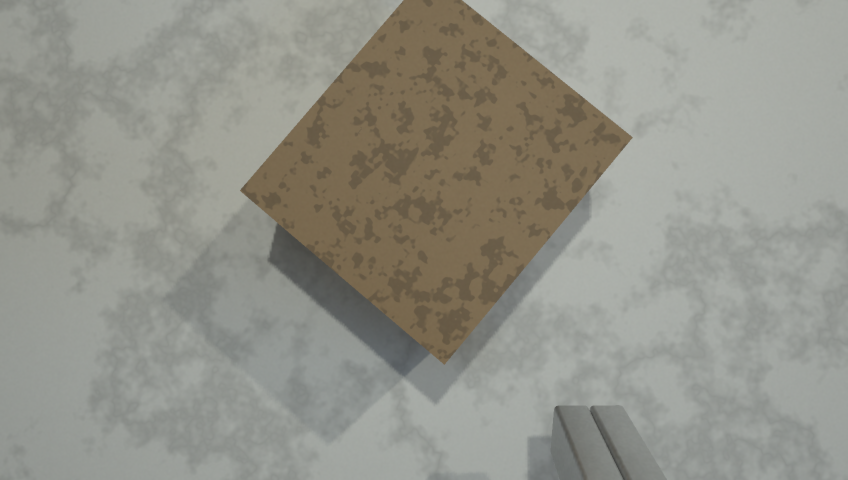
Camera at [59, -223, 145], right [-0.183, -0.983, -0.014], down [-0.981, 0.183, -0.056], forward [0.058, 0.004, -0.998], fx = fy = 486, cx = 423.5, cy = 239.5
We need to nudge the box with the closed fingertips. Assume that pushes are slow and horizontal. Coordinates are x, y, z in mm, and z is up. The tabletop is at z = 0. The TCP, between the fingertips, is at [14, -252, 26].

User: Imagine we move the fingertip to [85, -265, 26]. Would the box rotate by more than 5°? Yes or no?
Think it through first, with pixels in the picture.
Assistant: The push goes from [585, 428] to [579, 133].
In the picture, it goes mostly up.
The center of mass is at [435, 176]. Projected to the push's height, it's at [435, 168].
The push's line passes right of the center of mass.
Pushing up, right of the center of mass, turns it counterclockwise.
Answer: Yes
